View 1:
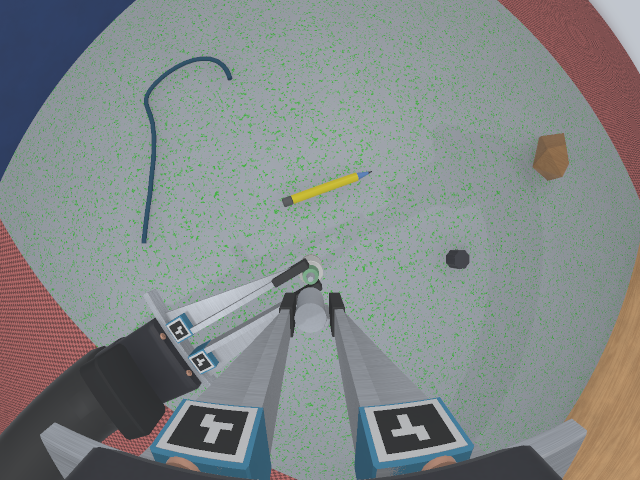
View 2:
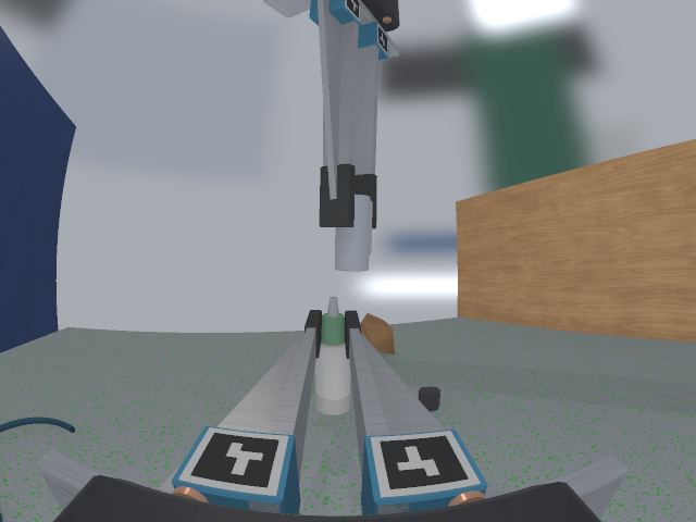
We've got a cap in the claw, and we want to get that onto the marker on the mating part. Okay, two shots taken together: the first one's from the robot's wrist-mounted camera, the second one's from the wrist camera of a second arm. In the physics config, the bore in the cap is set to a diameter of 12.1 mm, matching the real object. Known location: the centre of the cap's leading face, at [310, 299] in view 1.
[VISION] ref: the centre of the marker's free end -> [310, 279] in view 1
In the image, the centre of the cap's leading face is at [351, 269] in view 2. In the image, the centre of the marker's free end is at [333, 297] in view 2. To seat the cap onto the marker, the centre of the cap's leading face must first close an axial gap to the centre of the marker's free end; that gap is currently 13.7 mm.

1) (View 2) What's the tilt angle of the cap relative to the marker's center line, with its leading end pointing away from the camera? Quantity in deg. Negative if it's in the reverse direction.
0

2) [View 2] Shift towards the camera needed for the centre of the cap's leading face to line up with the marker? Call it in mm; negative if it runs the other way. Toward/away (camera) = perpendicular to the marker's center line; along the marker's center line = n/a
-4.7
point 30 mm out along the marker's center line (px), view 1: [310, 291]
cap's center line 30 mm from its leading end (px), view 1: [310, 316]
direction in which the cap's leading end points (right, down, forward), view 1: [-0.04, -0.05, 1.00]
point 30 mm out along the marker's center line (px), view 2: [334, 232]
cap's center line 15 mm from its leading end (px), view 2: [352, 236]
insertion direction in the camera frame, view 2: [-0.02, 1.00, 0.05]
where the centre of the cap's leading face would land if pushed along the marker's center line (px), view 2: [351, 299]
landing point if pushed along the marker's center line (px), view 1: [310, 293]
